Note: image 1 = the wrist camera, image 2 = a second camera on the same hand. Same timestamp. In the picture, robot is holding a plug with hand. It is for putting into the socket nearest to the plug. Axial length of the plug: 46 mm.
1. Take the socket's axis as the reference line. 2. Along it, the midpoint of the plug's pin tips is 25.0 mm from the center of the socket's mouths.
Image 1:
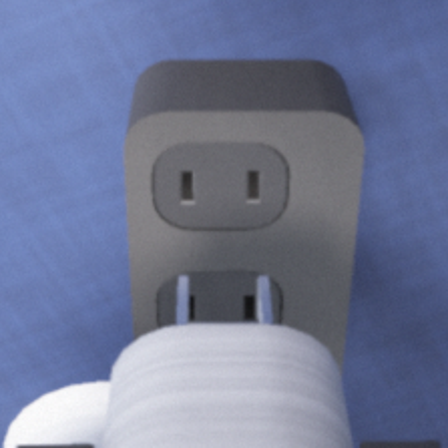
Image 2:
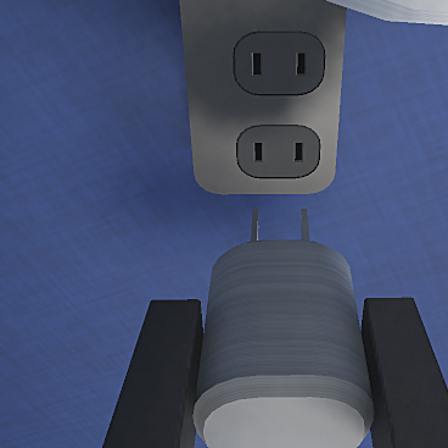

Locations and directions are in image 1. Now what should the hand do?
It's lined up and straight, so guide it straight in.
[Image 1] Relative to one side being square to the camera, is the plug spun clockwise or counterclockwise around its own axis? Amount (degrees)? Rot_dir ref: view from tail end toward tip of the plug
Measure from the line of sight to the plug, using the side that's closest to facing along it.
Clockwise, 1°
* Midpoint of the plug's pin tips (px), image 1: (223, 289)
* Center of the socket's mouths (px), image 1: (220, 187)
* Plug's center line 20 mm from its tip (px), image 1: (225, 404)
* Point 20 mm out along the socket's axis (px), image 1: (222, 265)
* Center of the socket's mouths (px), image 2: (278, 152)
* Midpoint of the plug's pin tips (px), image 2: (279, 217)
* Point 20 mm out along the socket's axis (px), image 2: (279, 202)
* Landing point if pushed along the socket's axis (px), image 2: (278, 152)
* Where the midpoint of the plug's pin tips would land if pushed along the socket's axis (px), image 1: (221, 187)
